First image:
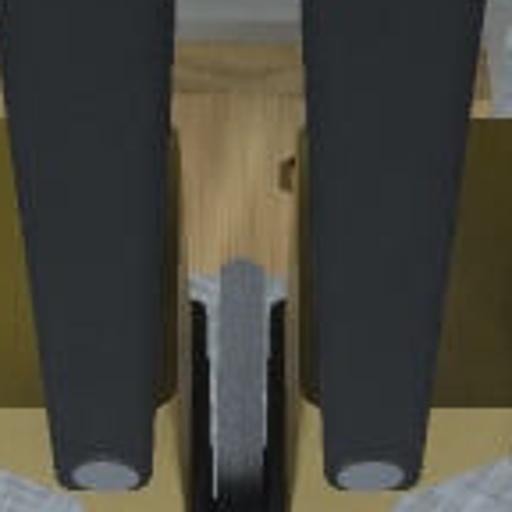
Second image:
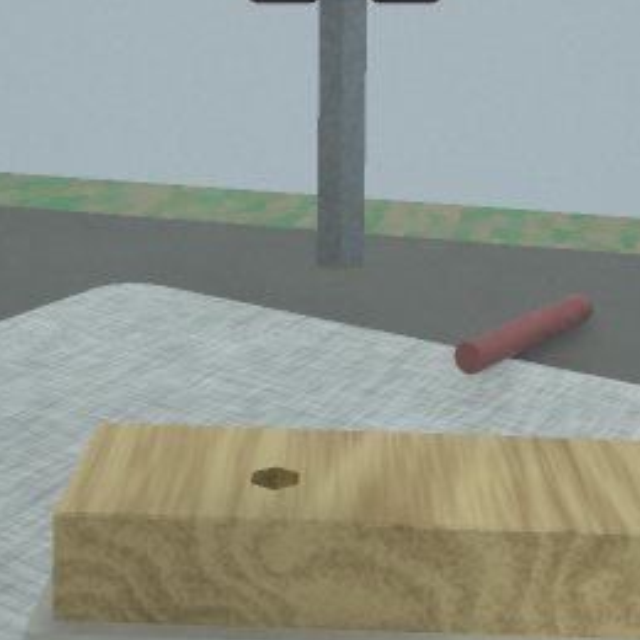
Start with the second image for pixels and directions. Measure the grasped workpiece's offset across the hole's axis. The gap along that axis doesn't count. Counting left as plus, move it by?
6.9 mm

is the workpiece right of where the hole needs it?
yes

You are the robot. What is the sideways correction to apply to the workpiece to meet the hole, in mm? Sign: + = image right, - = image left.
-6.9 mm

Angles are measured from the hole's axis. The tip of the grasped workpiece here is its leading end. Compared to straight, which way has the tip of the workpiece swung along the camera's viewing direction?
Toward the camera

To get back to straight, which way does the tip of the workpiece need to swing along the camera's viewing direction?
Away from the camera

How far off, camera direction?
4.0 mm too close to the camera.
